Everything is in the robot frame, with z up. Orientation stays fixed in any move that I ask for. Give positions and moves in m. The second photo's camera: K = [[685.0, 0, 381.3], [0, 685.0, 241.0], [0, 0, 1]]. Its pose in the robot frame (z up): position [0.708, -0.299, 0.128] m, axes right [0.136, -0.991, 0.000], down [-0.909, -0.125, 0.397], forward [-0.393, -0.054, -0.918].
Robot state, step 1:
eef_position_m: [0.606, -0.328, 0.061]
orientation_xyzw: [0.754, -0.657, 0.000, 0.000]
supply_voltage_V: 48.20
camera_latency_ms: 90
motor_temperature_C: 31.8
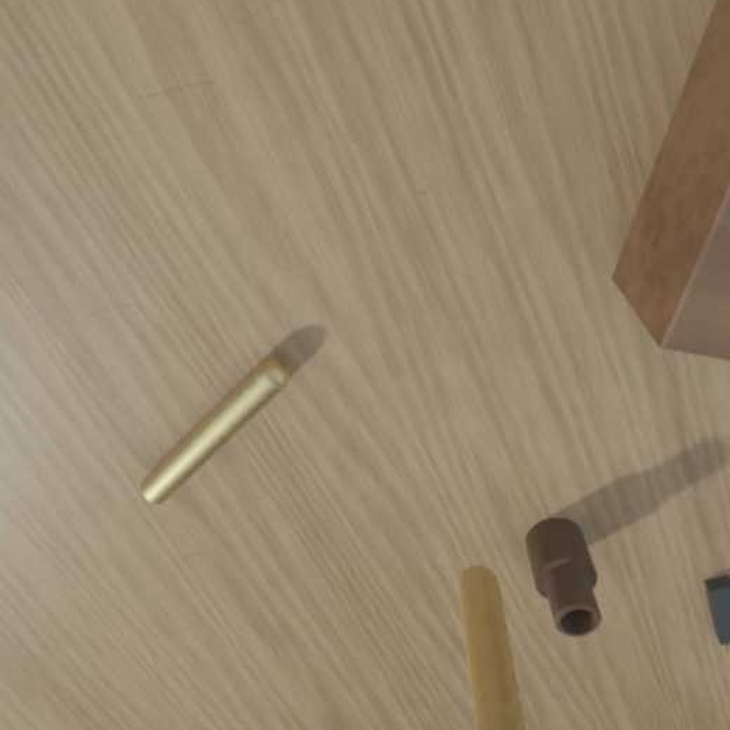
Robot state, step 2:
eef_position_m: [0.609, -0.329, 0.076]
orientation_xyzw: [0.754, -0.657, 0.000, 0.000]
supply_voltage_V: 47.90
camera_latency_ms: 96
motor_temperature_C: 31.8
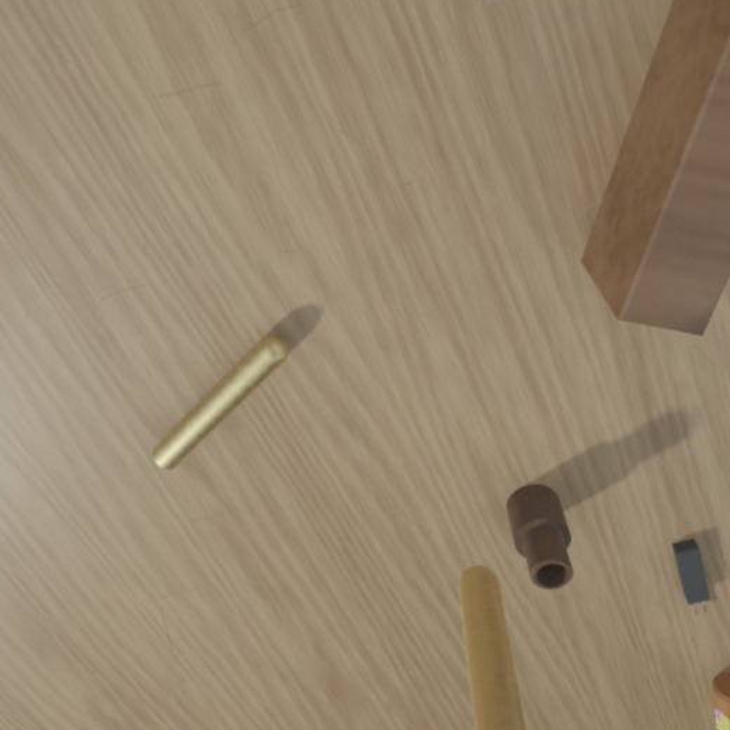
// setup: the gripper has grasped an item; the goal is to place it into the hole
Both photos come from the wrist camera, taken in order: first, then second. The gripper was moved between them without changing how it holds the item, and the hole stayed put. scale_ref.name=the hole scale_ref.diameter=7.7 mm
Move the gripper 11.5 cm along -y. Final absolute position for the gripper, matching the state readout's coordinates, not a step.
[0.609, -0.444, 0.076]
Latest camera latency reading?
96 ms
